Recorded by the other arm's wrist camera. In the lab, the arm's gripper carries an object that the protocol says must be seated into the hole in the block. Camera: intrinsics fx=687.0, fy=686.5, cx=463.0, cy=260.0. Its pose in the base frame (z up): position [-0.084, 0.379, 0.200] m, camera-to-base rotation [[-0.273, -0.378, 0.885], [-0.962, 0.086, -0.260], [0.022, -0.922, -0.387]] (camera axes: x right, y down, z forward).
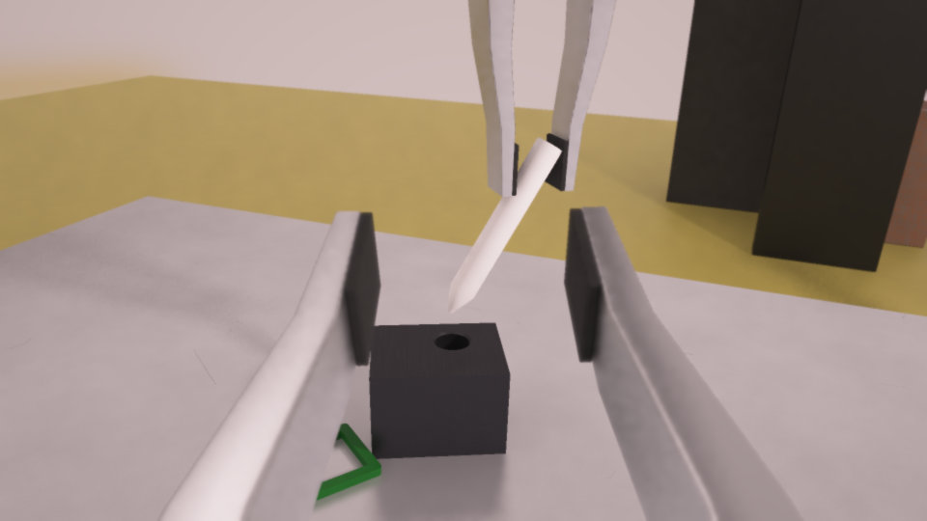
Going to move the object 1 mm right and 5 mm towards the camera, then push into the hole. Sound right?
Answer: No. Swing the object's top 29° left and 13° towards the camera, pivoting on its leading end. Then make that move, and push it straight in.
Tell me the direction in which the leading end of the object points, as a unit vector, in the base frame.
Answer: [-0.05, 0.52, -0.85]
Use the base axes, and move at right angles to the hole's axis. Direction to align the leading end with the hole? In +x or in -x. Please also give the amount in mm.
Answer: 5 mm -x
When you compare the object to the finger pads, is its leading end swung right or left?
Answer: left
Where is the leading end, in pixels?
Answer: [449, 311]
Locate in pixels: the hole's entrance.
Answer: [452, 340]
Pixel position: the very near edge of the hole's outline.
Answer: [452, 349]
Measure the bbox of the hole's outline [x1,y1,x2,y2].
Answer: [435, 332, 469, 349]
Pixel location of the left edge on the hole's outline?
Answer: [435, 340]
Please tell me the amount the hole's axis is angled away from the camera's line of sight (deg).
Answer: 61
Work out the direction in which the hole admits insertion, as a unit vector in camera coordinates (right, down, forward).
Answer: [-0.02, 0.92, 0.39]
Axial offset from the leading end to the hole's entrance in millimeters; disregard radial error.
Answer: 13 mm
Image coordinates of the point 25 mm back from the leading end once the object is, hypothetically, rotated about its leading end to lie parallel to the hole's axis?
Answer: [450, 262]
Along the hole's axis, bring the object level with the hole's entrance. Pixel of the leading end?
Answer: [449, 335]
